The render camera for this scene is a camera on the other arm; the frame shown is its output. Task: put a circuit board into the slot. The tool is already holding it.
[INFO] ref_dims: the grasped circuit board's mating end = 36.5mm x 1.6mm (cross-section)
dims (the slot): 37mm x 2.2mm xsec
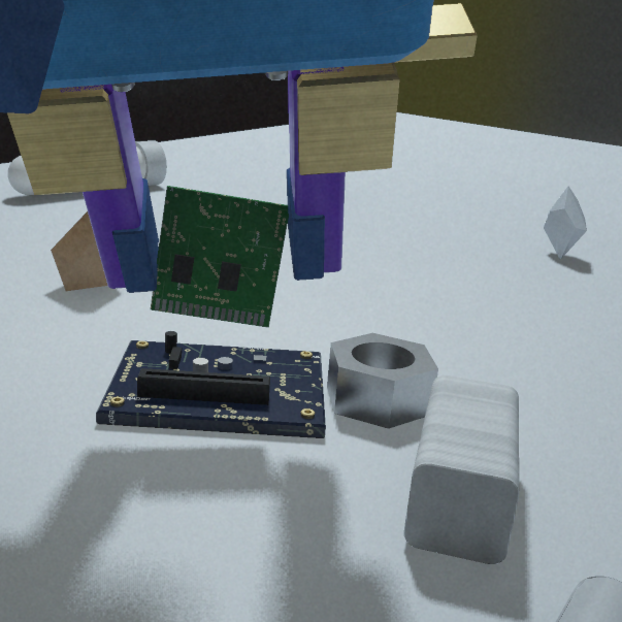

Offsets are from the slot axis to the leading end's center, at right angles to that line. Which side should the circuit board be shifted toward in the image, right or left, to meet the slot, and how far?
Left, 1.2 mm
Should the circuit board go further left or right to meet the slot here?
left
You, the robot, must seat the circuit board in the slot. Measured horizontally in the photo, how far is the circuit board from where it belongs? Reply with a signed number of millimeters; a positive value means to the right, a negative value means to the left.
+1.2 mm
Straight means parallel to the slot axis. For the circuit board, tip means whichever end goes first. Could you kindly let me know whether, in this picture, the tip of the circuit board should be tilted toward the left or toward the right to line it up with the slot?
The tip should be tilted toward the right.
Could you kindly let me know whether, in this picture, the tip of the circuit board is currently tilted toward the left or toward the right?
The tip is tilted toward the left.
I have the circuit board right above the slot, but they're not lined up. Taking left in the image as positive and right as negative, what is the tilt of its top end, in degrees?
-7°
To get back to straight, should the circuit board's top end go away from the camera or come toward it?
Toward
